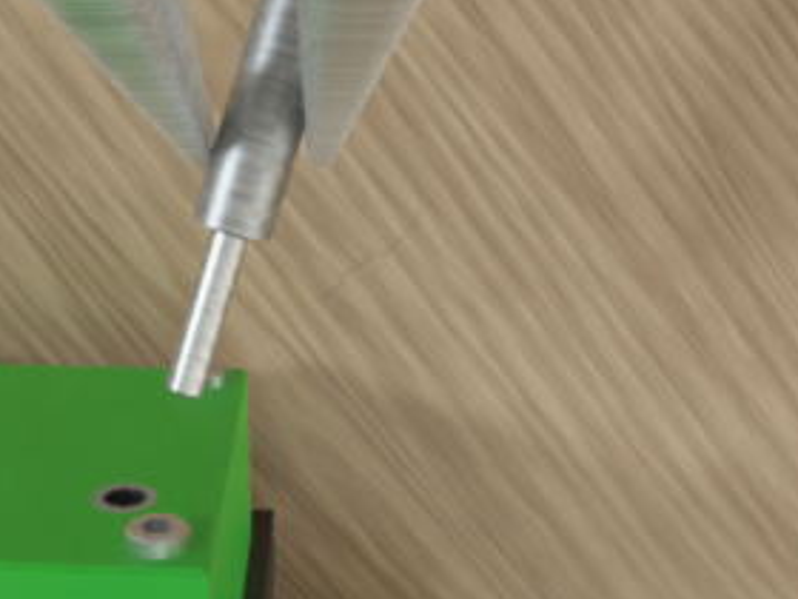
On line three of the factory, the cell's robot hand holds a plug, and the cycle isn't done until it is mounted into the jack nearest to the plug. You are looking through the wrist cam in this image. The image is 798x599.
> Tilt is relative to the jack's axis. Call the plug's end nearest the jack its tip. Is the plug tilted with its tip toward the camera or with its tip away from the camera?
It's tilted 6° with its tip toward the camera.

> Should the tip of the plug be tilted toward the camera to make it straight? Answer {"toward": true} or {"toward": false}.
{"toward": false}

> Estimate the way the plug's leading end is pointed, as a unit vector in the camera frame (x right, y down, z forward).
[-0.29, 0.96, 0.04]

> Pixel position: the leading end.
(183, 393)

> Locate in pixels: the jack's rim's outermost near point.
(124, 507)

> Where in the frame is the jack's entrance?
(124, 497)

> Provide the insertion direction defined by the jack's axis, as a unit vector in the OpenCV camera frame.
[0.00, 0.98, 0.19]

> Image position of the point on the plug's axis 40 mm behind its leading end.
(294, 18)

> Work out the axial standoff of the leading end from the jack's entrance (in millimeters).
12.4 mm

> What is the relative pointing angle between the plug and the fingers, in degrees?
68°

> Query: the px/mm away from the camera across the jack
4.0

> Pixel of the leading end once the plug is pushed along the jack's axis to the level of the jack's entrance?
(187, 501)

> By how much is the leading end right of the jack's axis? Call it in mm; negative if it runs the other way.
6.7

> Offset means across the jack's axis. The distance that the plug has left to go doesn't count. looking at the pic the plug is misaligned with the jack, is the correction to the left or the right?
to the left

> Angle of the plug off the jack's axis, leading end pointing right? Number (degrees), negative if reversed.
-18

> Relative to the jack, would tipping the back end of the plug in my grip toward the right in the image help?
No

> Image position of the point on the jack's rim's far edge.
(124, 488)
